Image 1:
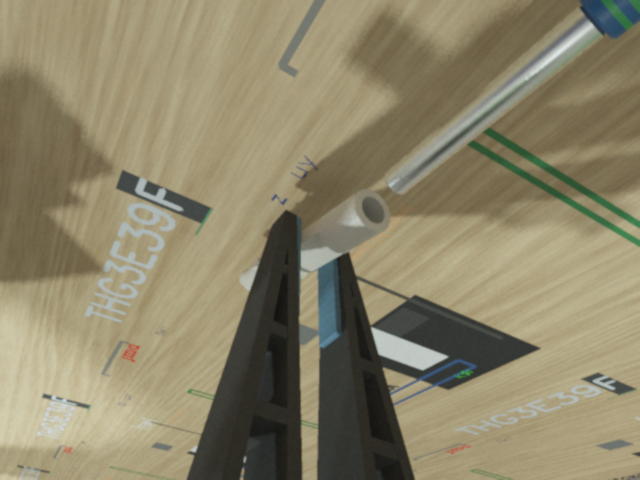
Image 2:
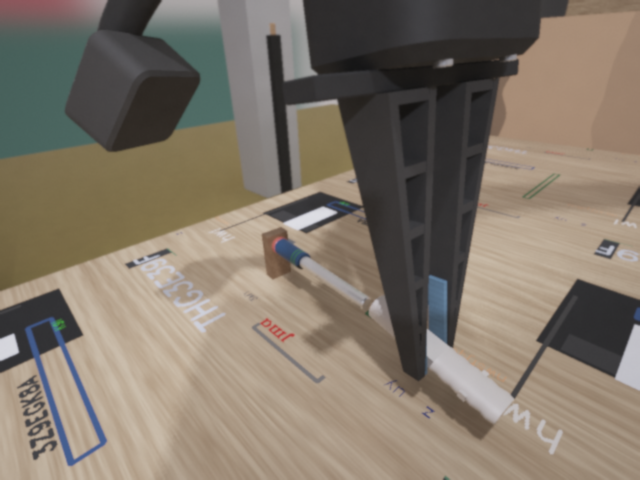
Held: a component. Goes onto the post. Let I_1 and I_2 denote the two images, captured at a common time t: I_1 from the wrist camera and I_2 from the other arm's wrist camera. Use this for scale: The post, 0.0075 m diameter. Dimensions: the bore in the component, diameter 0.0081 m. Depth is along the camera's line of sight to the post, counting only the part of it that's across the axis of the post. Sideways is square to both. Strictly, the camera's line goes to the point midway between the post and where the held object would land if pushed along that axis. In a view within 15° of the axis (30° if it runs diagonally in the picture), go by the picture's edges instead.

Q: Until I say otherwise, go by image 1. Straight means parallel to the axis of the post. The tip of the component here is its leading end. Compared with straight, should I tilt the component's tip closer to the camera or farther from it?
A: Farther from the camera.

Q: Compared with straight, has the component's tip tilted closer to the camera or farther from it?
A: Closer to the camera.

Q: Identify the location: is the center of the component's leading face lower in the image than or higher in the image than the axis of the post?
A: Lower

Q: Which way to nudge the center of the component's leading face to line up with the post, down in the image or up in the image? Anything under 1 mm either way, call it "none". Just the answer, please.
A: Up

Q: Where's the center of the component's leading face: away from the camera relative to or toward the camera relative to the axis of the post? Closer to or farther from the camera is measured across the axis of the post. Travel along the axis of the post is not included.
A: Toward

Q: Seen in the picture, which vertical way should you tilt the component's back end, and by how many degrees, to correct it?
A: Down, 4.9°

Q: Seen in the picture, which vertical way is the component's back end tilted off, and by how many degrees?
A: Up, 4.9°

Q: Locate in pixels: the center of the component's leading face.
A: (373, 209)

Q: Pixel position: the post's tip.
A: (393, 184)

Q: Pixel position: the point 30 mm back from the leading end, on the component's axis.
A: (311, 249)

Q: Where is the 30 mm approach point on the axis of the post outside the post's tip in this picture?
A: (325, 239)

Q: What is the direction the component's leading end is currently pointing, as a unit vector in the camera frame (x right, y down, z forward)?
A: [0.57, -0.37, -0.73]

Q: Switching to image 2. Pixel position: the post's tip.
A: (366, 304)

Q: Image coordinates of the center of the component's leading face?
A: (377, 305)

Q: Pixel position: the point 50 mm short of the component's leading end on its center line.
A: (466, 379)

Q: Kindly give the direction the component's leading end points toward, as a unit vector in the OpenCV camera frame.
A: [-0.62, -0.47, 0.62]

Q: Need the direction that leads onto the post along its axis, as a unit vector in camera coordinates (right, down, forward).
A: [-0.63, -0.34, 0.70]

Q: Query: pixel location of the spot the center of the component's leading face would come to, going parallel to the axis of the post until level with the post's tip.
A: (366, 298)

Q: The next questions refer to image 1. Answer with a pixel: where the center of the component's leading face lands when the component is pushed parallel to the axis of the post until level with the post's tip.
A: (393, 193)
